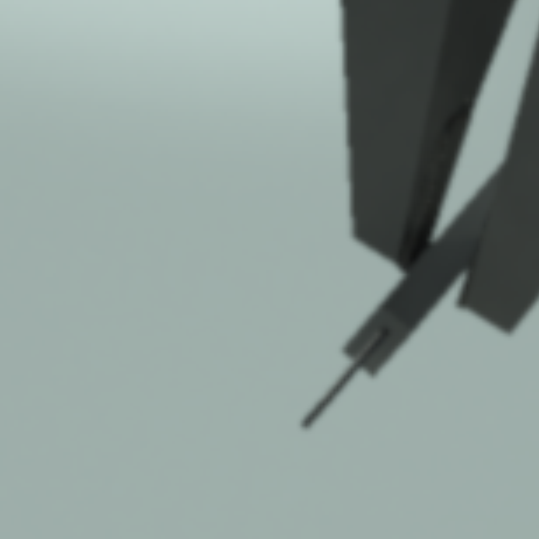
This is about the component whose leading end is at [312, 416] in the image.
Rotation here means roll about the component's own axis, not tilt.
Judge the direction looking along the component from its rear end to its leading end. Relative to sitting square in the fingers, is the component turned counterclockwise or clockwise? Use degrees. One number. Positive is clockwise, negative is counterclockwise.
-14
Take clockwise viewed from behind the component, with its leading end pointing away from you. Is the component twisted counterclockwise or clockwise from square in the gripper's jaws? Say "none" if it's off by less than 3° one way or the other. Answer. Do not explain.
counterclockwise
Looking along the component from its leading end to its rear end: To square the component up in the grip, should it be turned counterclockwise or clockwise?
counterclockwise
